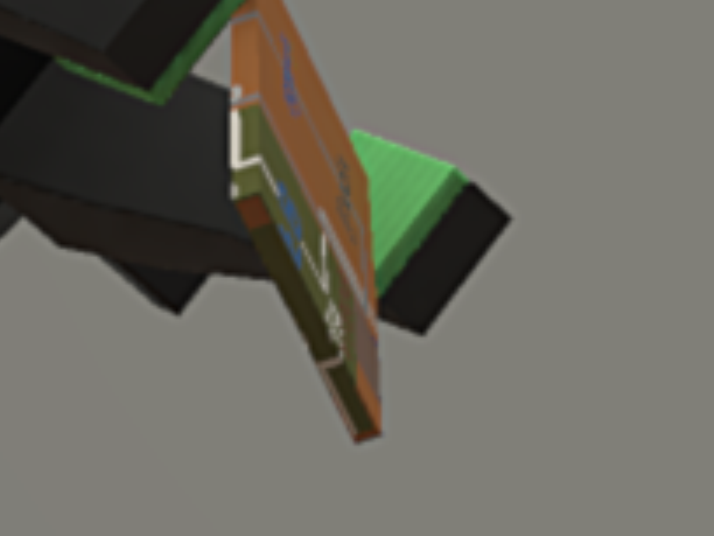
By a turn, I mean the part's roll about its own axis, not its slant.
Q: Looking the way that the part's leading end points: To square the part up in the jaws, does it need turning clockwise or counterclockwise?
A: Clockwise

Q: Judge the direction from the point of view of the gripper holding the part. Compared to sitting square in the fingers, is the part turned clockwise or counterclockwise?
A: Counterclockwise

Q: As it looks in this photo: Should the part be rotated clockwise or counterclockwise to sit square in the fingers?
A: Counterclockwise
